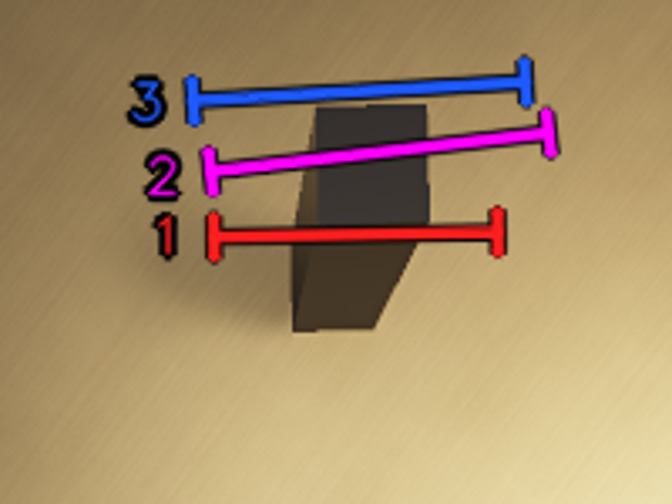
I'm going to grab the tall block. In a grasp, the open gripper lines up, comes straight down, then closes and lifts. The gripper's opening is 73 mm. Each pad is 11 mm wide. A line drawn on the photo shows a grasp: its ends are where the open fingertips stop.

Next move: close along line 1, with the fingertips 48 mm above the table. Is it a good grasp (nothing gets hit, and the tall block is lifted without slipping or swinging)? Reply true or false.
true
